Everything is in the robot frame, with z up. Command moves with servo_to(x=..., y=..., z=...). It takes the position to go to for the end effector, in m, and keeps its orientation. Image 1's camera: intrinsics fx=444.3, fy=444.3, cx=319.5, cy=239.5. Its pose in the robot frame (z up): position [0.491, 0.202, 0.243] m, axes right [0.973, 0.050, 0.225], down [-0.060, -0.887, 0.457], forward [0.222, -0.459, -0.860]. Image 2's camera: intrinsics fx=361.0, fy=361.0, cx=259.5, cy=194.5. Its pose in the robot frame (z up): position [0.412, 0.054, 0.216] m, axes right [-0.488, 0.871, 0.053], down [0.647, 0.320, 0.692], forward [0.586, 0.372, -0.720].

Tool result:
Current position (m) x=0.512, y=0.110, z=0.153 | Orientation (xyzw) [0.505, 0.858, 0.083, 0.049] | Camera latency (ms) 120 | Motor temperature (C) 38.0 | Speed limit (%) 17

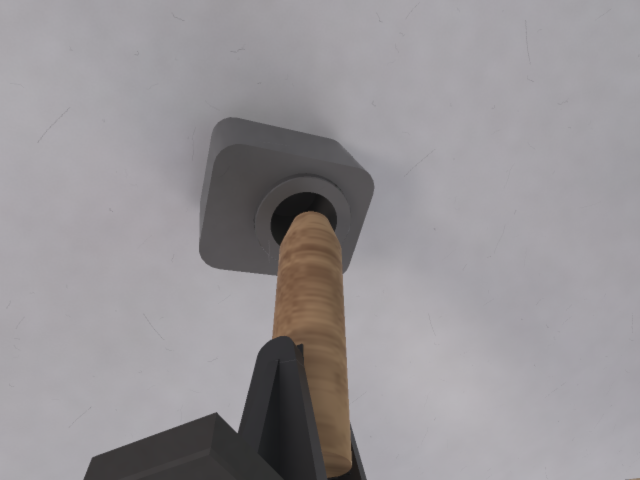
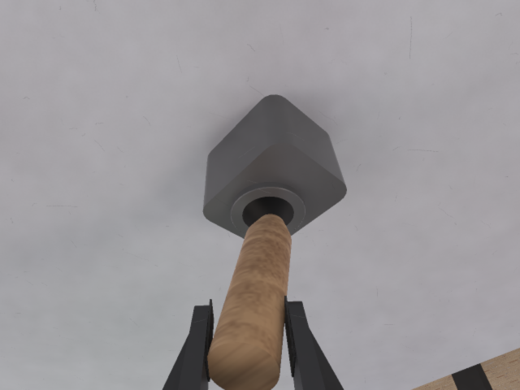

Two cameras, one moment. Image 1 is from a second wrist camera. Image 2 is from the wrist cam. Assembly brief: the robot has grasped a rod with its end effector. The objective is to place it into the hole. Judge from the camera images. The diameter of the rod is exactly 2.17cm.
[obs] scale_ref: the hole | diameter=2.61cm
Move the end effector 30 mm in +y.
servo_to(x=0.512, y=0.140, z=0.153)
